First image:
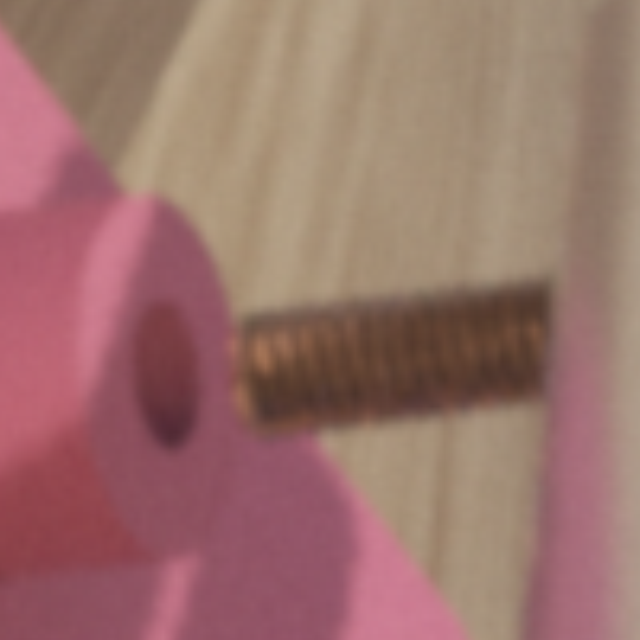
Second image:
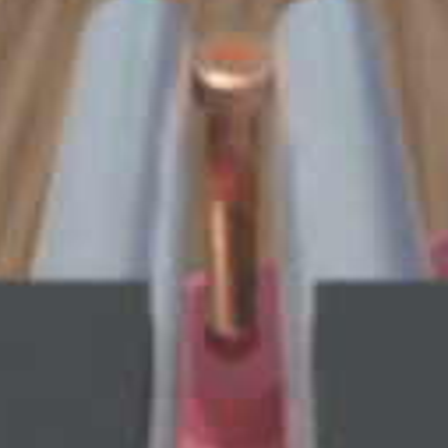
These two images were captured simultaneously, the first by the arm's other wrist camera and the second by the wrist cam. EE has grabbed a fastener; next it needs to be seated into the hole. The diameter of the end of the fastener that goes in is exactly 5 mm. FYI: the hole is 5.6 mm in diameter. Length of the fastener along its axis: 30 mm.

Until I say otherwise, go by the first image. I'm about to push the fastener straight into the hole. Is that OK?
Yes. It's lined up and straight, so push it straight in.
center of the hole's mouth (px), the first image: (167, 374)
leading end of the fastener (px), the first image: (253, 377)
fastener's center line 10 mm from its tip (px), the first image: (523, 341)
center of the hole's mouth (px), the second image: (232, 335)
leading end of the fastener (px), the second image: (232, 315)
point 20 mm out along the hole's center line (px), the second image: (232, 173)
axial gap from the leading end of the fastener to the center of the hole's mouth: 3.3 mm
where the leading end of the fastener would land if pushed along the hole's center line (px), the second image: (232, 340)
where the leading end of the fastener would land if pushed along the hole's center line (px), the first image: (165, 387)
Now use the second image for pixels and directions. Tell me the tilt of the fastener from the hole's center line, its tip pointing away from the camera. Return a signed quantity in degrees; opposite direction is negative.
-1
